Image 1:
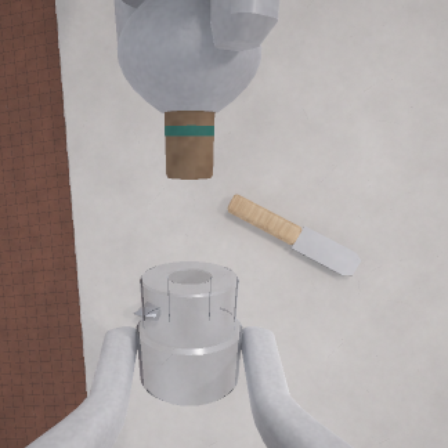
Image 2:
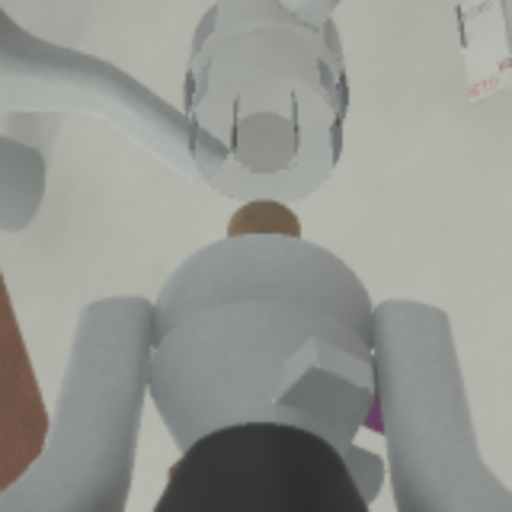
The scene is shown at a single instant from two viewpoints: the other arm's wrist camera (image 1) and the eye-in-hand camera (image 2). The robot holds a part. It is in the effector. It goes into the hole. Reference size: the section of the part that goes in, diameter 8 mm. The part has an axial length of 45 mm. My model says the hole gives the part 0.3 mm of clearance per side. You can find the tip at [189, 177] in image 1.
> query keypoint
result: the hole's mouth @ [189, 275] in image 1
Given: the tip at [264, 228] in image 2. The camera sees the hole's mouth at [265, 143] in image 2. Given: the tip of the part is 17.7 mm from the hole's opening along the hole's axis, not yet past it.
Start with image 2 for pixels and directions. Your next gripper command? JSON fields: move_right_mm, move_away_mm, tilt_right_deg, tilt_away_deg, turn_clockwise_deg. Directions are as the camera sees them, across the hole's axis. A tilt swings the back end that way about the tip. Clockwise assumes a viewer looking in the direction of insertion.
{"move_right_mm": 0.0, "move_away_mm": 0.0, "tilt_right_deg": 0, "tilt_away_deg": 0, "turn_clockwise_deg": 0}
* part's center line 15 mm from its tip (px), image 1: [189, 68]
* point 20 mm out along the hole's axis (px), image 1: [189, 162]
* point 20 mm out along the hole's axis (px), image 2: [264, 241]
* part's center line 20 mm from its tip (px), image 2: [263, 360]
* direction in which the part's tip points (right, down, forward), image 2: [0.01, -0.68, 0.73]
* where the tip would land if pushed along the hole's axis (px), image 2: [265, 144]
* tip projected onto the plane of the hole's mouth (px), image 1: [189, 275]
